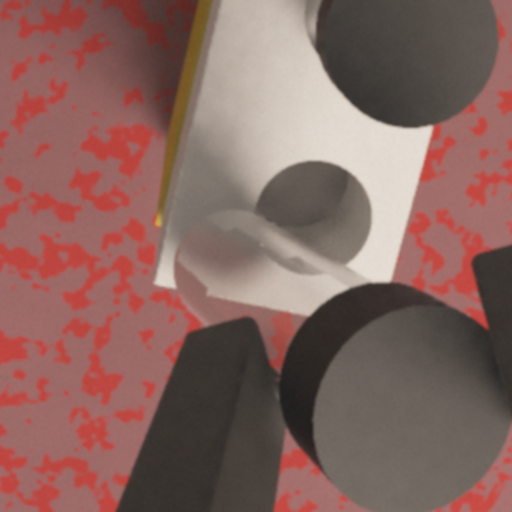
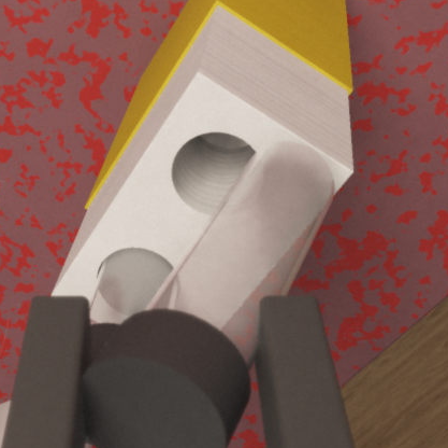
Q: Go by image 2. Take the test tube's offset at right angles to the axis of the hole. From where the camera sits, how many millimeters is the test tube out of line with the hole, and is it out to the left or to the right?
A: 17.9 mm, to the right
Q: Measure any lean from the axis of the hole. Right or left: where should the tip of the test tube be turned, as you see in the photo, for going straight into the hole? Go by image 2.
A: left
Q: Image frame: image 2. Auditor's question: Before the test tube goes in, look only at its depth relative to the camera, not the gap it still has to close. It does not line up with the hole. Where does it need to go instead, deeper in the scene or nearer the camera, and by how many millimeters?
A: Deeper in the scene, 3.5 mm
